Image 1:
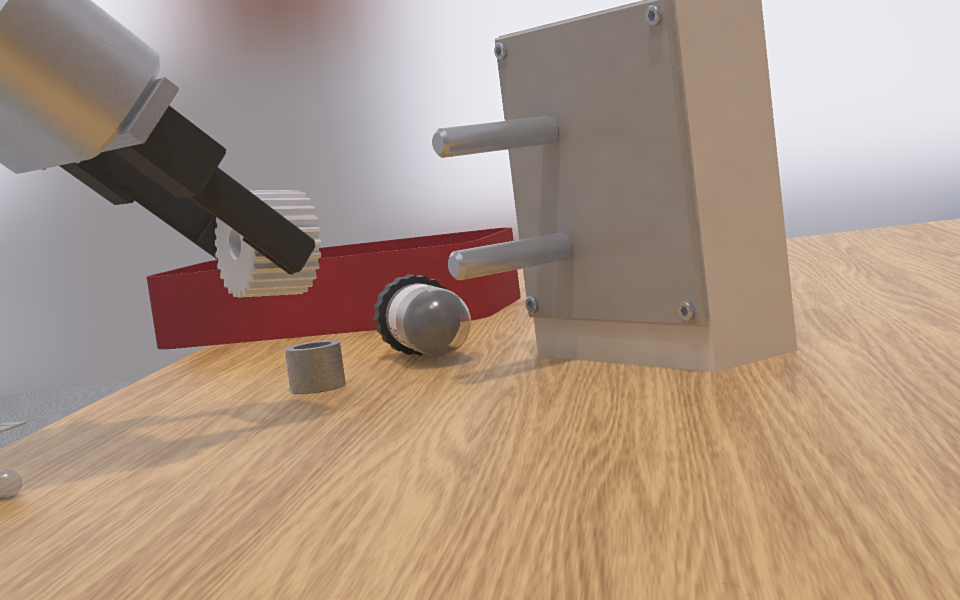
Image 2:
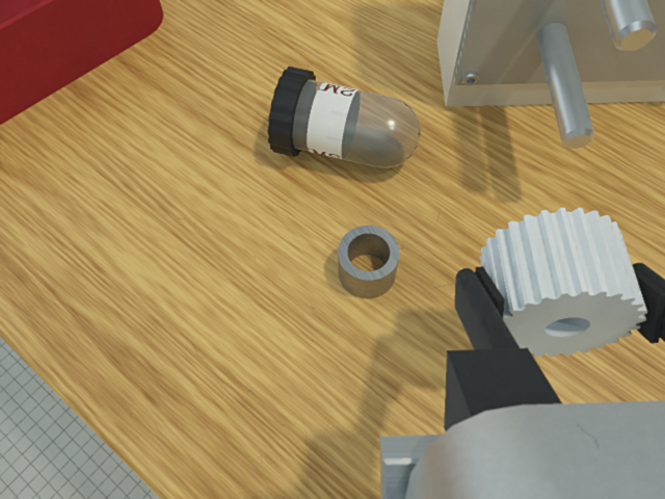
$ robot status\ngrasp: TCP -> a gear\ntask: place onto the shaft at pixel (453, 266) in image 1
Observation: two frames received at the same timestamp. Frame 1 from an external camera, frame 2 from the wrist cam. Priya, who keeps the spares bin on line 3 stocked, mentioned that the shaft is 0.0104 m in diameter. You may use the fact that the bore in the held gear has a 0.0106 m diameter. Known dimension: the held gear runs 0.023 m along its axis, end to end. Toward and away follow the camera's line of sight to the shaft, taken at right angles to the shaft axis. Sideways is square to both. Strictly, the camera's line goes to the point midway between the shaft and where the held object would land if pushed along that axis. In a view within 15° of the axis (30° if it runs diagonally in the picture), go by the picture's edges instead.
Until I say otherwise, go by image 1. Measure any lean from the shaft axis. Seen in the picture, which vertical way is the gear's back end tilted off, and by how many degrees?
Up, 6°

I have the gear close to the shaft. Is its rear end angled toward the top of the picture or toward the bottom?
Top

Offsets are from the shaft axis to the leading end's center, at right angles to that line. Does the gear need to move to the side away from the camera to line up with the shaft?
No

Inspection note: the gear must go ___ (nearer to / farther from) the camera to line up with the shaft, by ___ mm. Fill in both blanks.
Nearer to, 22 mm

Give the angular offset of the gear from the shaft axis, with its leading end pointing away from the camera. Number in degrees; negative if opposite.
0

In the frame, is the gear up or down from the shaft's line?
It's up from the line in the frame.

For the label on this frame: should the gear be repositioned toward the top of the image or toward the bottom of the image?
Bottom

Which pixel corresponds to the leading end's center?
[298, 241]

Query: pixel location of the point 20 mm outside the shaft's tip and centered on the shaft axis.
[404, 275]

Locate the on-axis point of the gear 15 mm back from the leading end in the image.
[257, 243]

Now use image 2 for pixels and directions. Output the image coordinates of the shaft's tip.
[578, 141]

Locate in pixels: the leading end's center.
[548, 248]

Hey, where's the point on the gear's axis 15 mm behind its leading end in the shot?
[560, 298]

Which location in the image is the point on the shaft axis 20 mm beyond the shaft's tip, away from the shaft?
[592, 193]

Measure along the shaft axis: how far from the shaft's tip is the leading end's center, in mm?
47 mm

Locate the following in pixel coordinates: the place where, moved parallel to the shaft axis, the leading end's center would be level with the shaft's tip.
[520, 111]

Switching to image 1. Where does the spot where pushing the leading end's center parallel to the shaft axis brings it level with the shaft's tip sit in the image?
[413, 223]
